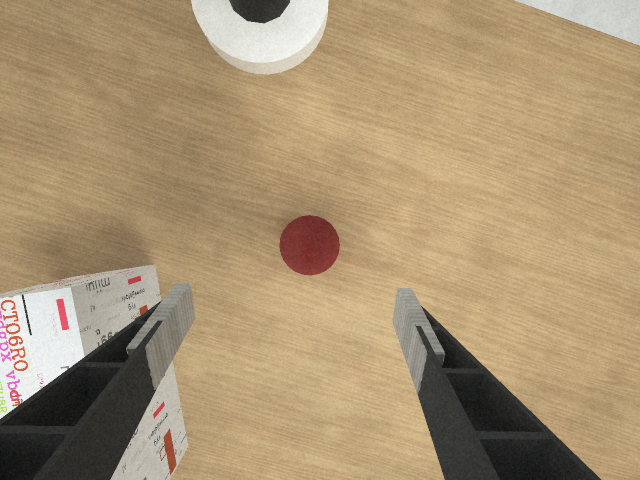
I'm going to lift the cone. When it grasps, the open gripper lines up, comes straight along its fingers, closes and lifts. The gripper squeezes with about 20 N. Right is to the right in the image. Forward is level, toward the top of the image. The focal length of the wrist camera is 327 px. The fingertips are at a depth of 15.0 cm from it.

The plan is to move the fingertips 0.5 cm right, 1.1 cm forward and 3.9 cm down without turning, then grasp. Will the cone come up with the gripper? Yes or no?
Yes
